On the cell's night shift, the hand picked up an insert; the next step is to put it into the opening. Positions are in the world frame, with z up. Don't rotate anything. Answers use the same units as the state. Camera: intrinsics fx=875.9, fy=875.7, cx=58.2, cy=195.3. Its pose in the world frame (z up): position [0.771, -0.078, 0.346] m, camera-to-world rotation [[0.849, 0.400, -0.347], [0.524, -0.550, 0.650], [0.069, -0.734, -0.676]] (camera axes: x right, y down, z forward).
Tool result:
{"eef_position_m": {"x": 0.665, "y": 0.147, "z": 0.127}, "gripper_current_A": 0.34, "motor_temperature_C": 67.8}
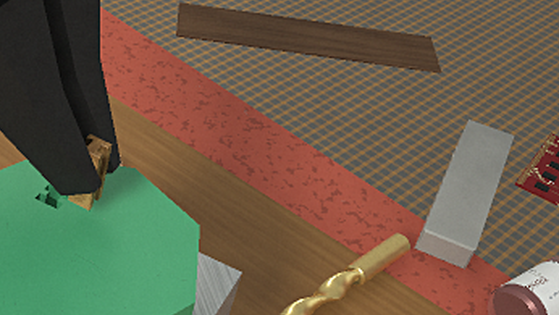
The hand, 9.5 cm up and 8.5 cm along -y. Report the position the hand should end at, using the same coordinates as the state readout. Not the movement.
{"x": 0.665, "y": 0.062, "z": 0.222}
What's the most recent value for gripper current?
0.34 A
